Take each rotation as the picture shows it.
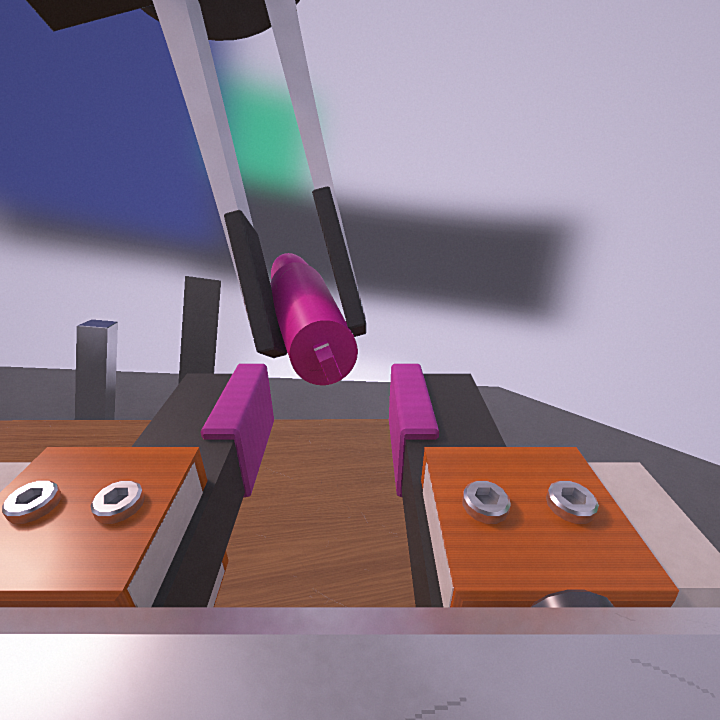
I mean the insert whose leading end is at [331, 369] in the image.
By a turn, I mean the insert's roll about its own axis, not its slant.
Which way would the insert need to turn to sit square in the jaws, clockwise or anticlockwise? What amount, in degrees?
clockwise, 3 degrees
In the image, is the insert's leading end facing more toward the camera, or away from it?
toward
